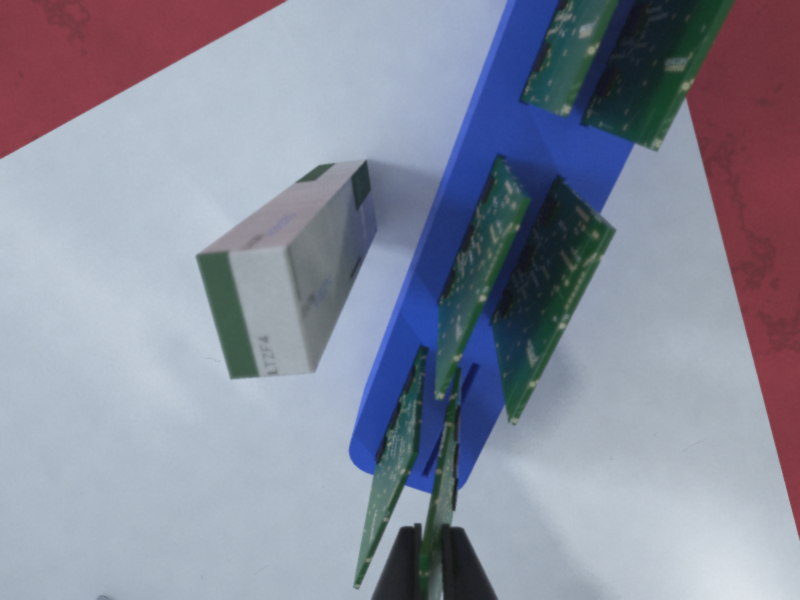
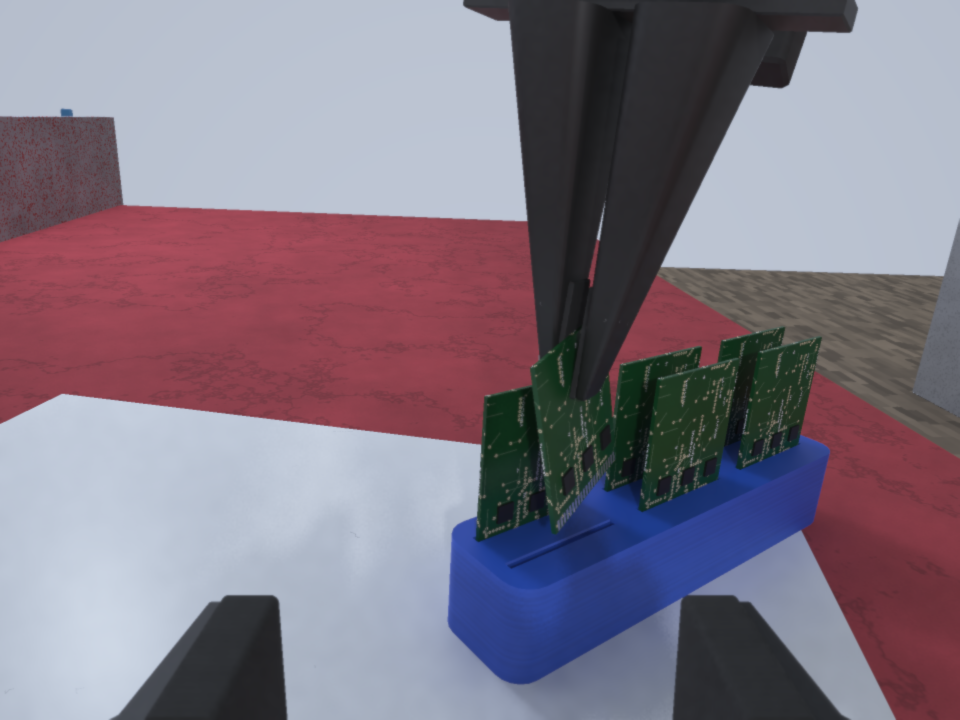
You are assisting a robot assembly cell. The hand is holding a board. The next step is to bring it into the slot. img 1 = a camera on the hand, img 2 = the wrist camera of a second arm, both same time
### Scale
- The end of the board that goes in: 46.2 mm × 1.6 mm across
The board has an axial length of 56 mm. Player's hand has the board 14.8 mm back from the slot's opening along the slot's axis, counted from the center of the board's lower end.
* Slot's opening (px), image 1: [448, 422]
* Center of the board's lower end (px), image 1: [457, 427]
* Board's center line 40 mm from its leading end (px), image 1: [436, 551]
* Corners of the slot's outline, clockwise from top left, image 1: [472, 363], [478, 365], [427, 476], [421, 474]
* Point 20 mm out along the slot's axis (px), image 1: [449, 463]
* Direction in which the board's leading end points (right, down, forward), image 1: [0.20, -0.52, 0.83]
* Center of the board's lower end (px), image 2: [586, 493]
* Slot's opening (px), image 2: [564, 542]
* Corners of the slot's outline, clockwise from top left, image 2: [506, 563], [610, 520], [614, 522], [511, 567]
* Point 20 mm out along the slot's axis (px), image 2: [569, 488]
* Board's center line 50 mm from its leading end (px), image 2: [571, 355]
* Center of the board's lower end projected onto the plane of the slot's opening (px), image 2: [581, 532]
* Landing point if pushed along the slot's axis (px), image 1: [456, 399]
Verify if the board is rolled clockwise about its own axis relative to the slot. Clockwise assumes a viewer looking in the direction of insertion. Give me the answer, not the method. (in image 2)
No
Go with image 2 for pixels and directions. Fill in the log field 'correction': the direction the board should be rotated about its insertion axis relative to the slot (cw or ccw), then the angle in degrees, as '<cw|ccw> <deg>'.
cw 19.4
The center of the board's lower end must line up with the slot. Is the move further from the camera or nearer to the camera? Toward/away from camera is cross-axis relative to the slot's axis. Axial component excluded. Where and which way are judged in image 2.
Nearer
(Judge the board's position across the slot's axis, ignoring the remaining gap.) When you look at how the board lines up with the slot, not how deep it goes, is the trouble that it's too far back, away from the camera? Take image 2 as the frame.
Yes
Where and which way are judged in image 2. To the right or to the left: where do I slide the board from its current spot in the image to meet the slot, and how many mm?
To the left, 5 mm
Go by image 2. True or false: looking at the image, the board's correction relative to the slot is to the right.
False
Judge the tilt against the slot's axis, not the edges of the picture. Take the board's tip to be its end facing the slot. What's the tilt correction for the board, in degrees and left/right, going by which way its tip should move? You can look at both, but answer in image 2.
10.6° left
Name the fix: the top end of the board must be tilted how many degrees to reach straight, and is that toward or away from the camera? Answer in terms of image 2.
6.1 degrees away from the camera
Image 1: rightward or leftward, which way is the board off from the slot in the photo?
rightward
